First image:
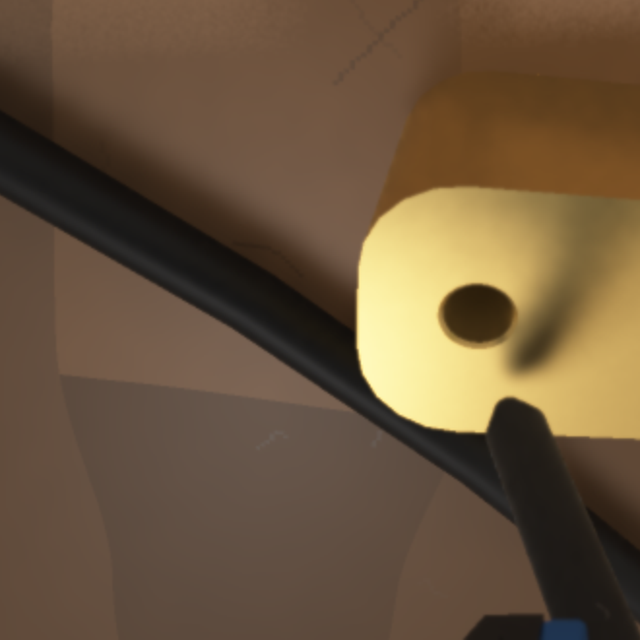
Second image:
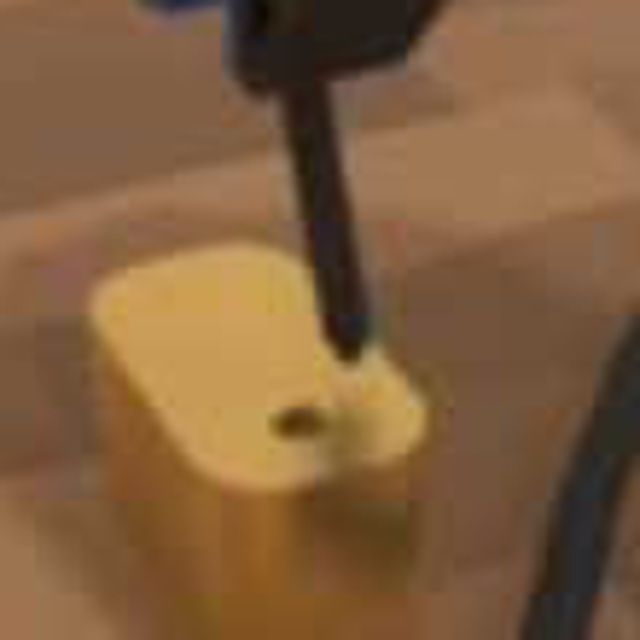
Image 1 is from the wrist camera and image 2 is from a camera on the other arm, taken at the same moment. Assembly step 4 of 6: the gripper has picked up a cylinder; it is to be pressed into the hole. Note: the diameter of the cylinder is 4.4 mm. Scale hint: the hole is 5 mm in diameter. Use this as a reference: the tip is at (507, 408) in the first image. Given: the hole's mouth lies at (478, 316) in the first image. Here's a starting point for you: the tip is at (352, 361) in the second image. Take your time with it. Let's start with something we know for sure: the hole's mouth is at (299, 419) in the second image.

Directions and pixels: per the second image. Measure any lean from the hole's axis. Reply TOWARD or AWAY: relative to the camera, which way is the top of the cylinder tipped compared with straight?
AWAY
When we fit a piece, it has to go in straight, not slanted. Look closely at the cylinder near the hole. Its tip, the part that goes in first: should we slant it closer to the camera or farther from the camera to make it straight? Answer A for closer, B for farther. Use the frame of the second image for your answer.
B
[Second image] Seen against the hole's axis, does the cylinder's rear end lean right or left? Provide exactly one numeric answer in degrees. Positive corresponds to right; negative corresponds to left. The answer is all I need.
-8
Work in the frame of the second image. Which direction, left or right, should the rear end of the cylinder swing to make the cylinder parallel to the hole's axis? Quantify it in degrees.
Right, 8°
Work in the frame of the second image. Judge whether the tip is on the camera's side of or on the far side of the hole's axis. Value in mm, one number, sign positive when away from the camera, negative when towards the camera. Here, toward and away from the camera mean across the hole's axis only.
5
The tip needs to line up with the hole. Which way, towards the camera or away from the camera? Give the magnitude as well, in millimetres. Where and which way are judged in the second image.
Towards, 5 mm
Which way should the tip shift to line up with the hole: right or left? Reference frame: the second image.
Left
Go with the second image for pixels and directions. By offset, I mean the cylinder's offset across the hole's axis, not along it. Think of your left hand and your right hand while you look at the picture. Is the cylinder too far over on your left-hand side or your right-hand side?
It's too far over on the right-hand side.
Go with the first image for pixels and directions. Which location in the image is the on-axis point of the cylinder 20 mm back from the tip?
(587, 606)
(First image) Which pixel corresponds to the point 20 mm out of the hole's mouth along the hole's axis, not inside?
(446, 511)
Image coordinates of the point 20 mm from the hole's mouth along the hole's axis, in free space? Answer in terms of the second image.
(293, 213)
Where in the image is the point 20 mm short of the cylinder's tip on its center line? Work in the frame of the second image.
(311, 135)
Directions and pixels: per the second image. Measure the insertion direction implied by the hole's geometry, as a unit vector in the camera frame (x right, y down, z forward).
[0.05, 0.87, 0.49]
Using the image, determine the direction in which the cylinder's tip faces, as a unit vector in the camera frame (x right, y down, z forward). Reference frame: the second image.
[0.18, 0.95, 0.23]
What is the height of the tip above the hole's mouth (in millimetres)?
2 mm
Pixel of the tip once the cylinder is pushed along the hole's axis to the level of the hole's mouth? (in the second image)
(352, 385)
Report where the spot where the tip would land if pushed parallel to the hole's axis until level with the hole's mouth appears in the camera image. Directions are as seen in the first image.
(509, 387)
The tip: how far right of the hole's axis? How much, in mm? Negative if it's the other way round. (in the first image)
3
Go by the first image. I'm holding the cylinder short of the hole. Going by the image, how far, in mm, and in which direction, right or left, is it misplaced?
3 mm, right
